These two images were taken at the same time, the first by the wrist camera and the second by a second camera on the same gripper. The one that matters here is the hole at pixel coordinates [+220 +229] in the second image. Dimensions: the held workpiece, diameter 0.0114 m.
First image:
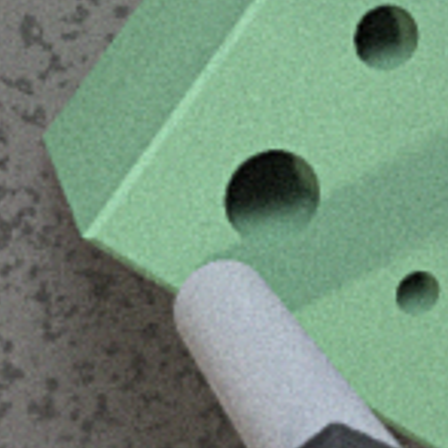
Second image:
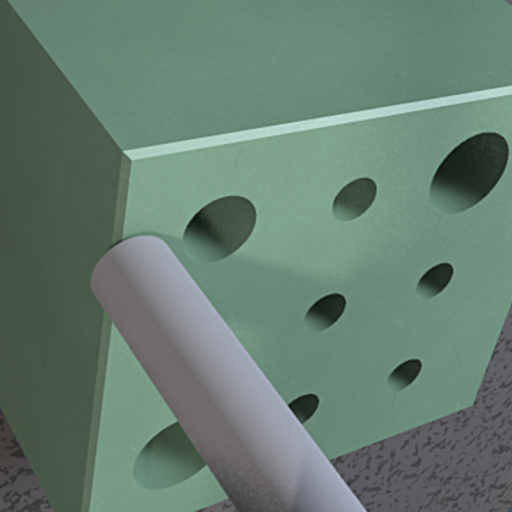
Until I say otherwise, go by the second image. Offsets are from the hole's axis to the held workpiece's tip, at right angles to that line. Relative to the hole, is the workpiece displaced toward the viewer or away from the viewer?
Toward the viewer
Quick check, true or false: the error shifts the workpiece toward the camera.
True
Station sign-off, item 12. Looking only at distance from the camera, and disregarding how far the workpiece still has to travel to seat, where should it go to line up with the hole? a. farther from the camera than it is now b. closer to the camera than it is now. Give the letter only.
a
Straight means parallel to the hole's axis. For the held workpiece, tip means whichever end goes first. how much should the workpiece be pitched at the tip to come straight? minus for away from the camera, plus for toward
-2°
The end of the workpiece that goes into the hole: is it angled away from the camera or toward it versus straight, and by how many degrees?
Toward the camera, 2°
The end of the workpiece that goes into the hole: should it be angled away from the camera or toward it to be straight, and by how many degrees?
Away from the camera, 2°
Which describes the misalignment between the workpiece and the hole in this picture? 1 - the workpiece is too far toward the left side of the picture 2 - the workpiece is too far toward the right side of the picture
1
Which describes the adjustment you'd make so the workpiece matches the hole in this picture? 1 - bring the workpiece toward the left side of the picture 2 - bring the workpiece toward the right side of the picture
2
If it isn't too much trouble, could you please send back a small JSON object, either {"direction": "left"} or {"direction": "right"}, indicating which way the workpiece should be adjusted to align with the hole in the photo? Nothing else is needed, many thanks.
{"direction": "right"}
